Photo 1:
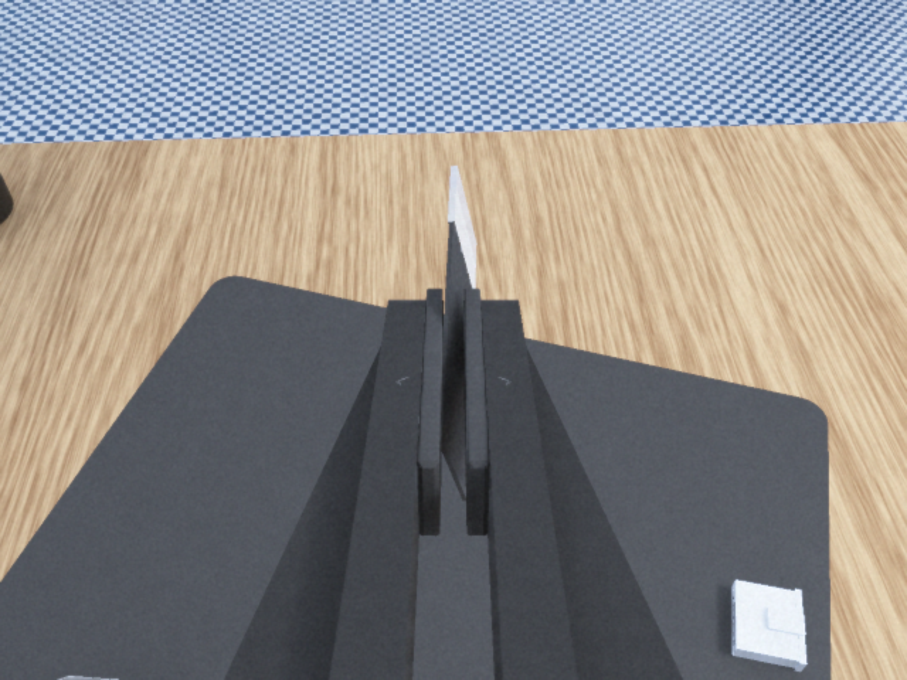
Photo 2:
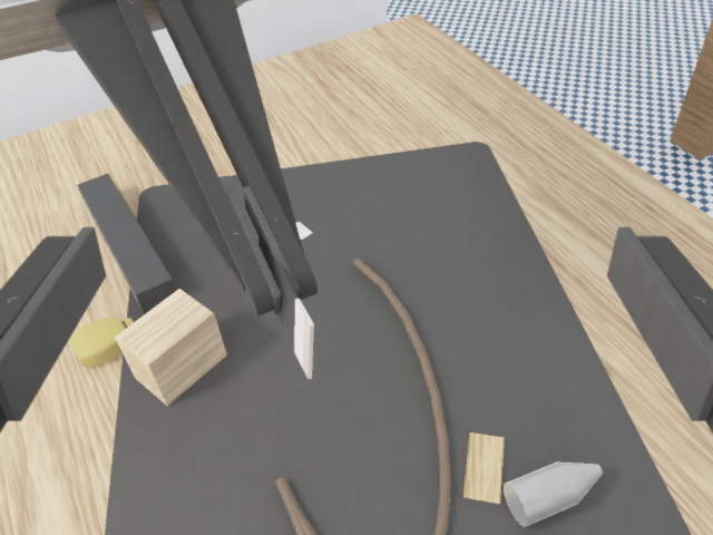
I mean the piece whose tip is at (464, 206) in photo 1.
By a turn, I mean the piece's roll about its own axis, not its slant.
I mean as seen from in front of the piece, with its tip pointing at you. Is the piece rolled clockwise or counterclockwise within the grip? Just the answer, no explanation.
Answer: clockwise
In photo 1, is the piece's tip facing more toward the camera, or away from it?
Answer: away
